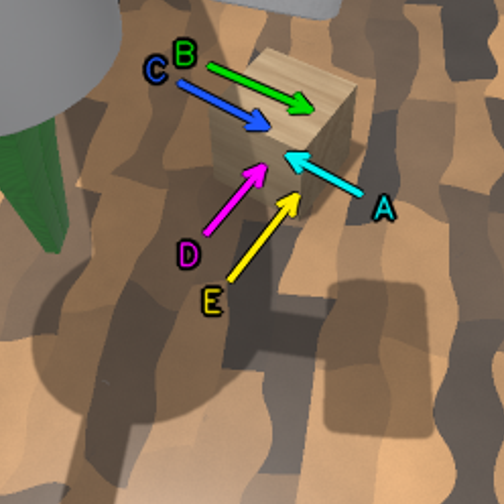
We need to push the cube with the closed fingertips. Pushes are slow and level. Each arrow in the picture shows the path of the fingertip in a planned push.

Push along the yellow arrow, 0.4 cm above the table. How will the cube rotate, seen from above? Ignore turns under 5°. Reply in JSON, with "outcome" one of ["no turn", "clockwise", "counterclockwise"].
{"outcome": "counterclockwise"}
